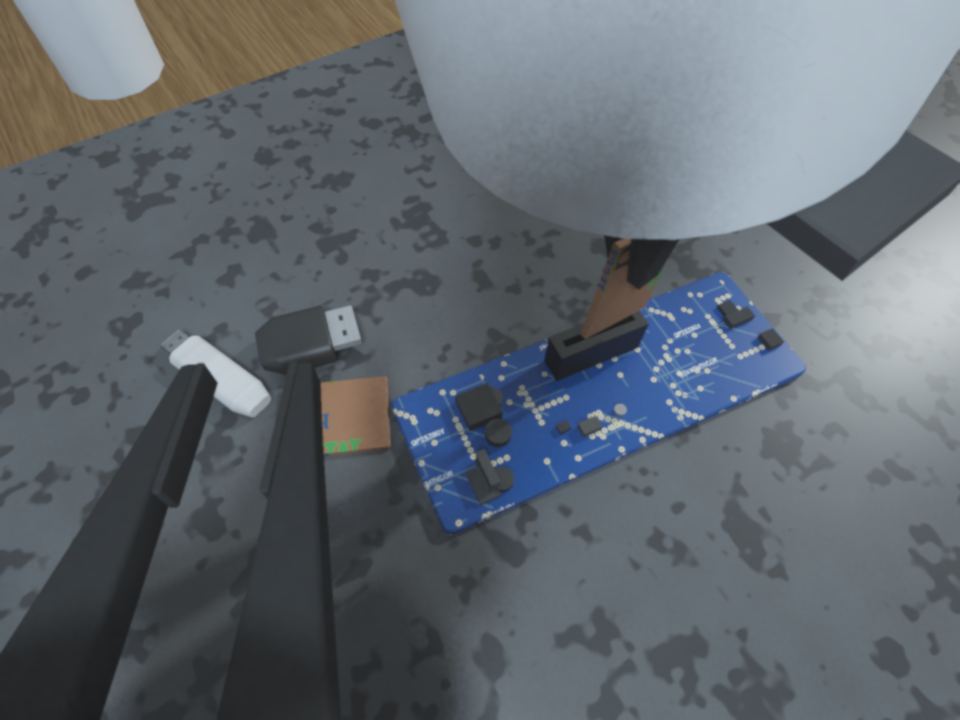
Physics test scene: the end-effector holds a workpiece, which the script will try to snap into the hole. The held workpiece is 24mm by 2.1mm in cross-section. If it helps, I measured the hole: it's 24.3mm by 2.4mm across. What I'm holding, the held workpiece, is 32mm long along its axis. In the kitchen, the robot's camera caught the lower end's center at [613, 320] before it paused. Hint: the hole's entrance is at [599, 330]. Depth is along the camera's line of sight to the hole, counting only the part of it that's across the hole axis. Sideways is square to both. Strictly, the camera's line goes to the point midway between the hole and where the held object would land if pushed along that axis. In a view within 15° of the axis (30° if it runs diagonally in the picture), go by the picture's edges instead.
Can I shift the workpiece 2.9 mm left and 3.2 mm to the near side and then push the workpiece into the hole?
Not yet. That move goes the wrong way. Swing the workpiece's rear end 2 degrees left and 10 degrees to the near side, pivoting on its lower end. Turn it 11 degrees clockwise, as seen from its rear end. Shift the workpiece 2.9 mm left and 3.2 mm to the far side. Then guide it straight in.
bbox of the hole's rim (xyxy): [562, 313, 635, 347]
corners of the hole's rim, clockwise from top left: [562, 341], [631, 313], [635, 319], [566, 347]
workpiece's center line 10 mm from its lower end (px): [624, 295]
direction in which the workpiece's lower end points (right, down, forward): [-0.11, 0.63, 0.77]
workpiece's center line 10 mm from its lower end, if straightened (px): [621, 299]
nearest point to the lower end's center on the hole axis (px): [606, 308]
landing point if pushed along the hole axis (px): [605, 341]
